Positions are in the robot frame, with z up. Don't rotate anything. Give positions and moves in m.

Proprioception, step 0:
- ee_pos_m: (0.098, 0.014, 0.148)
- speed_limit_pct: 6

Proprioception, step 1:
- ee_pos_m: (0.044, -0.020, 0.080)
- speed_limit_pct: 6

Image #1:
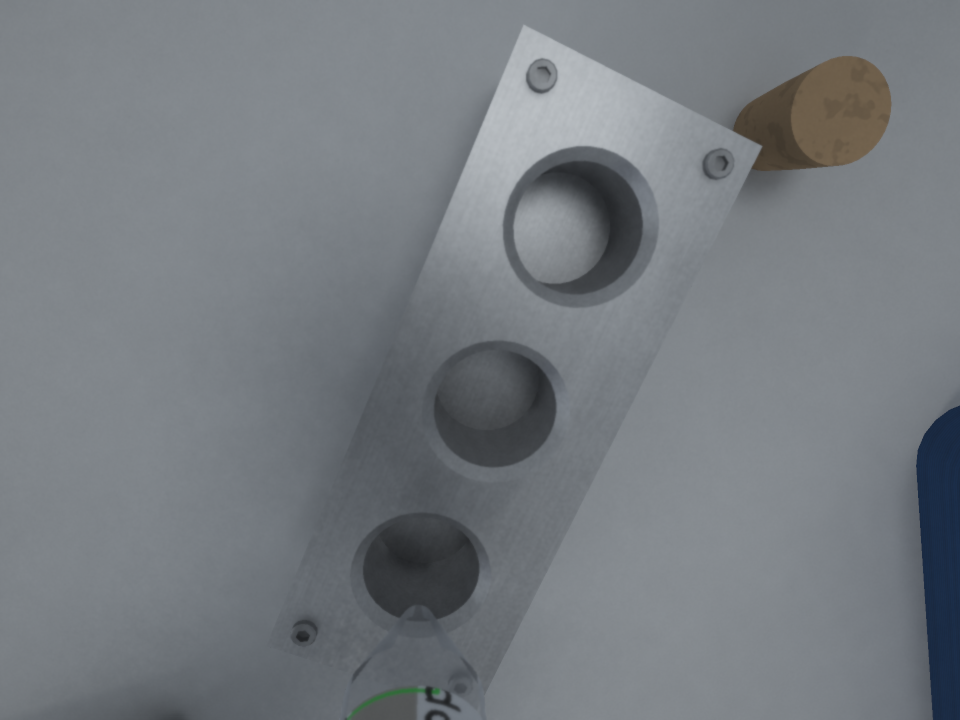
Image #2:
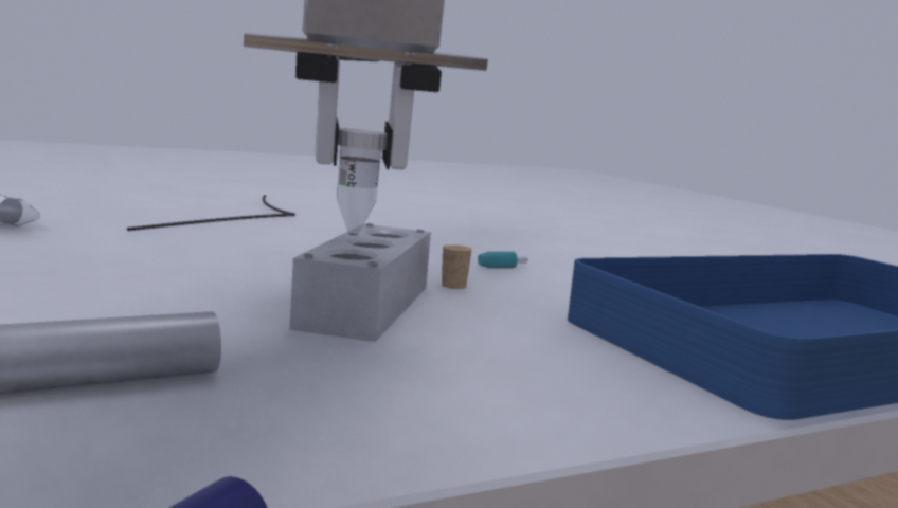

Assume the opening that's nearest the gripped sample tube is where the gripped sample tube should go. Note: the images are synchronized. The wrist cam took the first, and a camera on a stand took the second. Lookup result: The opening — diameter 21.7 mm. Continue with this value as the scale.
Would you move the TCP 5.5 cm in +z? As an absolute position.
(0.044, -0.020, 0.135)
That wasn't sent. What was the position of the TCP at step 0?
(0.098, 0.014, 0.148)
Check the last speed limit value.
6%
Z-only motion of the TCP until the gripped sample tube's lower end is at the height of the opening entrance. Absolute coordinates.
(0.044, -0.020, 0.070)
